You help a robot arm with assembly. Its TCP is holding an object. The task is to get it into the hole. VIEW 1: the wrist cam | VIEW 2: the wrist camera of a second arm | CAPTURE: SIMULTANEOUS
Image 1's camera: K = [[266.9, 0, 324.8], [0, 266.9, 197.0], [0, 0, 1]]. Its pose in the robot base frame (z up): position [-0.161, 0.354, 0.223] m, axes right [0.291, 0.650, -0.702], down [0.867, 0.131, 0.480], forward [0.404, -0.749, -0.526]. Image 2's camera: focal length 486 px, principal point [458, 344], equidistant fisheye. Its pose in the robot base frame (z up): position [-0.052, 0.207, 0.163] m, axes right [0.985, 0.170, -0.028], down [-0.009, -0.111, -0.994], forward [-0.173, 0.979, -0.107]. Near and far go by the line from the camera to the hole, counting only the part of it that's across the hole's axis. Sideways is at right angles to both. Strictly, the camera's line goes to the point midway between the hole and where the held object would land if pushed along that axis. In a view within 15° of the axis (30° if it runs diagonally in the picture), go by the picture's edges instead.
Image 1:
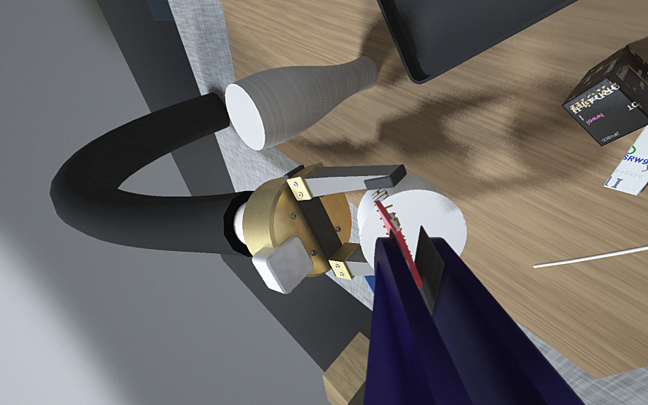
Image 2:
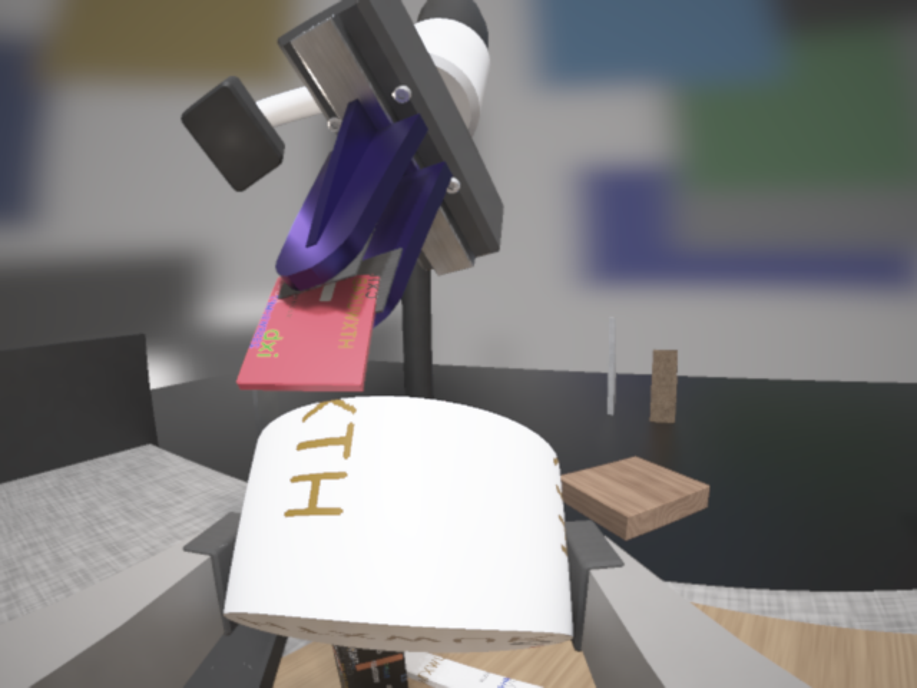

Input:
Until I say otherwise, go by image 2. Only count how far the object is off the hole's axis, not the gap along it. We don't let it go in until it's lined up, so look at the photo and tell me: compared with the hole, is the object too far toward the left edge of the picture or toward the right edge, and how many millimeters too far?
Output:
Toward the left edge, 14.8 mm

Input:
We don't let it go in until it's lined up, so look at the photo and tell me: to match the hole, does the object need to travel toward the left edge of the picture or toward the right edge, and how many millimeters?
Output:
Toward the right edge, 14.8 mm

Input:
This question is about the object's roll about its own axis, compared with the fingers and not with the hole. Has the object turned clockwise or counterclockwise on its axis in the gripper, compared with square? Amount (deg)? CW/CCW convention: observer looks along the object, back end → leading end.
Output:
24.6 degrees counterclockwise

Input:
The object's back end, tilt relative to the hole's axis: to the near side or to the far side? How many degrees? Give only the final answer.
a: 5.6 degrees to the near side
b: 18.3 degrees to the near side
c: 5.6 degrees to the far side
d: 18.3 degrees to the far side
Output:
c

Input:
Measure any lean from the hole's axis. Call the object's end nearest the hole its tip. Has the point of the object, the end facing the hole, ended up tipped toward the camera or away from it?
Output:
Toward the camera
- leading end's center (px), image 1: [386, 223]
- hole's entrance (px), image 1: [399, 233]
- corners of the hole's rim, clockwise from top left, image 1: [388, 213], [393, 211], [409, 251], [404, 253]
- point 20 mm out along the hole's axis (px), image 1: [408, 254]
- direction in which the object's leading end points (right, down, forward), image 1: [-0.02, -0.29, 0.96]
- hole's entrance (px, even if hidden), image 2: [369, 466]
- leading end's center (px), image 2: [297, 387]
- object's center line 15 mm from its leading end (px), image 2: [313, 330]
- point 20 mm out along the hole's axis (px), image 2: [381, 370]
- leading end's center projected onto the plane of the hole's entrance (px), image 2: [282, 451]
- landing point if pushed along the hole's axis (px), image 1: [382, 211]

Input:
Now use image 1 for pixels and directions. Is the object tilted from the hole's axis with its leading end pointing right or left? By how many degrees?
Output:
5.5 degrees left

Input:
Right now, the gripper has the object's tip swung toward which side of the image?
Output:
Left

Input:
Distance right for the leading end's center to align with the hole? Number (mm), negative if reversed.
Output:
3.8

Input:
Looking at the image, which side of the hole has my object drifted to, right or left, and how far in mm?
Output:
Left, 3.8 mm
